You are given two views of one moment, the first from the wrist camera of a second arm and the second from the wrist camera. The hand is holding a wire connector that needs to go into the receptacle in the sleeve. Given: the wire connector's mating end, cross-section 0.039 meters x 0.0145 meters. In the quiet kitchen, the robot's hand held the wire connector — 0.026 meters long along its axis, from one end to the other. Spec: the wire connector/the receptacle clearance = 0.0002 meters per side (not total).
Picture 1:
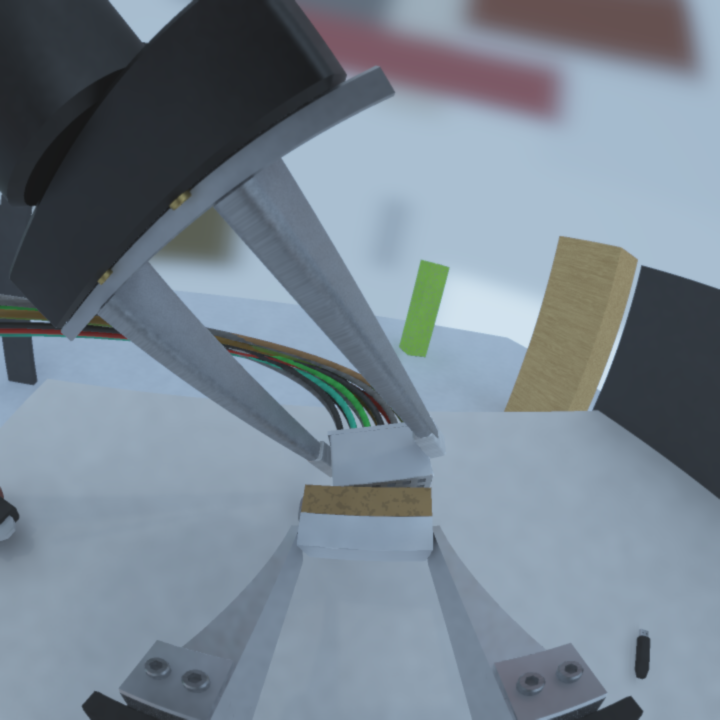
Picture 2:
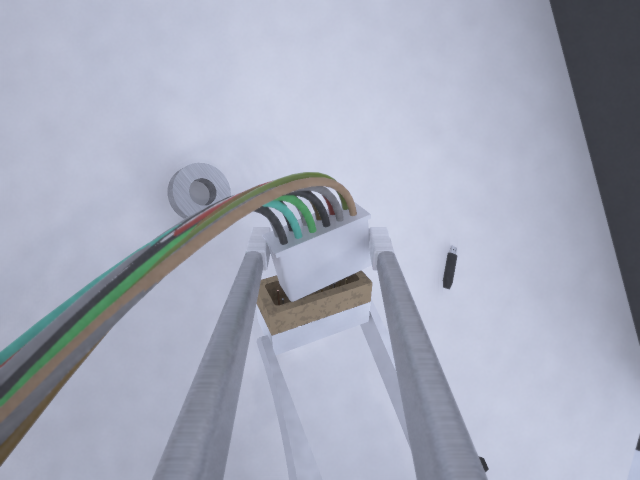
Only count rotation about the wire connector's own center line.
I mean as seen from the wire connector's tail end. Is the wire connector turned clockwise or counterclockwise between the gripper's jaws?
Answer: counterclockwise
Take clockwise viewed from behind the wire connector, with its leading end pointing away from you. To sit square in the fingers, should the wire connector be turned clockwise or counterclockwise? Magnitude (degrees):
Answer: 26.3° clockwise
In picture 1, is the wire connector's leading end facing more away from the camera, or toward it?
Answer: toward
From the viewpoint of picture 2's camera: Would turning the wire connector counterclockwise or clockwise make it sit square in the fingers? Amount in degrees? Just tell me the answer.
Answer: 26.3° clockwise
